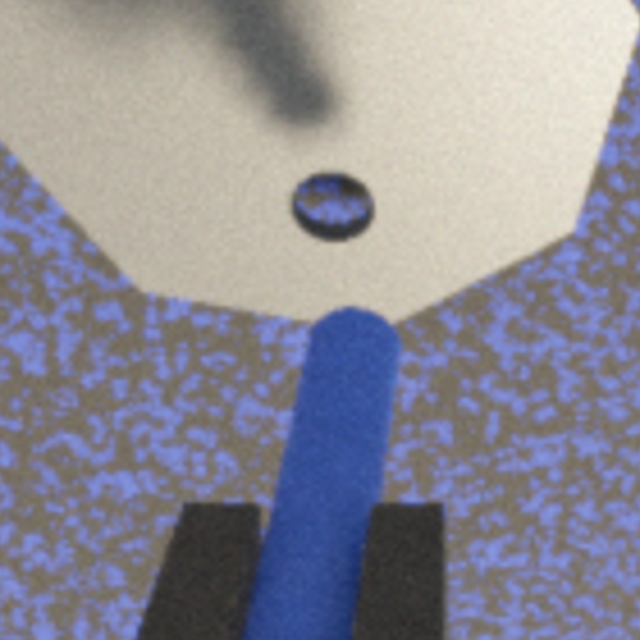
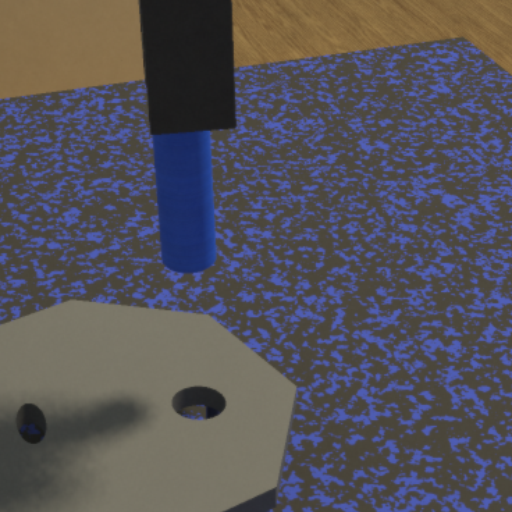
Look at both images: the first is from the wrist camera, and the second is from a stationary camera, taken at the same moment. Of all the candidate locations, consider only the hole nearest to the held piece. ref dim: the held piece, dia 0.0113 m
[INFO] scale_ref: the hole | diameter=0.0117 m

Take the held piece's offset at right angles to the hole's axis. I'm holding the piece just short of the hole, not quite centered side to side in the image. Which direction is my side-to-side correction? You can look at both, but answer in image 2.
Rightward.
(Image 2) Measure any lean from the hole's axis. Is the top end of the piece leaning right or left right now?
Left
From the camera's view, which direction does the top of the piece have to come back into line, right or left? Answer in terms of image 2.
Right
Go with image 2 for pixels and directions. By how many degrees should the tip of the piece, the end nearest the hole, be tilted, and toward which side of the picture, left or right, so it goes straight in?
3° to the left
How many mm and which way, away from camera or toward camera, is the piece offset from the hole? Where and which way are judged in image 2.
3.7 mm away from the camera.
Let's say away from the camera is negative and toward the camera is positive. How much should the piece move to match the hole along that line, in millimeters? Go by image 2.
+3.7 mm
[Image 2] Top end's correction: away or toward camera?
away
